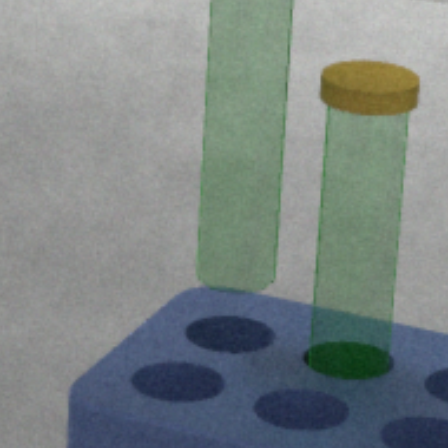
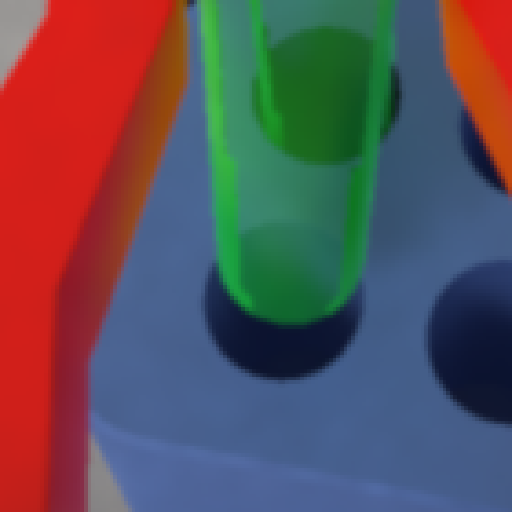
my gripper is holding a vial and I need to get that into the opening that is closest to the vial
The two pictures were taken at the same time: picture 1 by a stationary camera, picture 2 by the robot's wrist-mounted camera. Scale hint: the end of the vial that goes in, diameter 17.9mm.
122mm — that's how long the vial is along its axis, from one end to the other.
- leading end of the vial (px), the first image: [235, 278]
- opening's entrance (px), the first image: [230, 334]
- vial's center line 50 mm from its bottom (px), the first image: [247, 72]
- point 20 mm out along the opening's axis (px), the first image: [235, 252]
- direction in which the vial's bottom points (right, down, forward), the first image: [-0.08, 0.93, 0.36]
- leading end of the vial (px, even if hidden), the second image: [291, 252]
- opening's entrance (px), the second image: [283, 298]
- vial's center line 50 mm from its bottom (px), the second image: [296, 70]
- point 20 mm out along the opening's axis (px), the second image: [276, 242]
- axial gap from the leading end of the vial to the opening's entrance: 14.6 mm
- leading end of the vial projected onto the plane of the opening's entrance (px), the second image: [296, 292]
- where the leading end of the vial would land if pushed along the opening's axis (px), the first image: [232, 337]
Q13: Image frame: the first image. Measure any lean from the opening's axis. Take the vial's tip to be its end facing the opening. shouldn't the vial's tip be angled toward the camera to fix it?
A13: yes
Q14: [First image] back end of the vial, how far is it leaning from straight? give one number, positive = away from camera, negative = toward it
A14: -3°
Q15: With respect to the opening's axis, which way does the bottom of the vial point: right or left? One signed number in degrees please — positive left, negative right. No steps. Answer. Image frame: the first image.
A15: 0
